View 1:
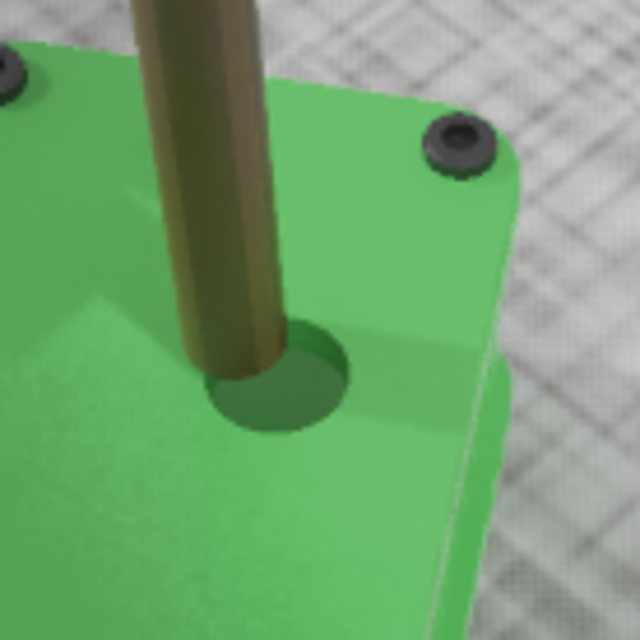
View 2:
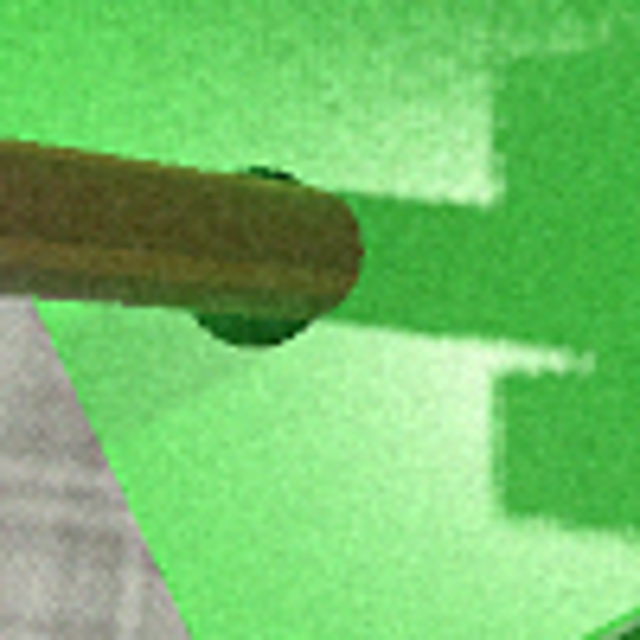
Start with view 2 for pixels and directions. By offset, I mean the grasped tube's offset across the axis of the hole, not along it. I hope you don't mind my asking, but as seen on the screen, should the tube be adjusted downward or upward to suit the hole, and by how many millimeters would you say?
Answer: Downward, 0.7 mm
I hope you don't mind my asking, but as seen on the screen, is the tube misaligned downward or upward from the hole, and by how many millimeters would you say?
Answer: Upward, 0.7 mm
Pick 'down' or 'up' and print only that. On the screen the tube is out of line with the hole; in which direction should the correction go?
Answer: down
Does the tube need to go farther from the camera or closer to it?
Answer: Farther from the camera, by 3.9 mm.
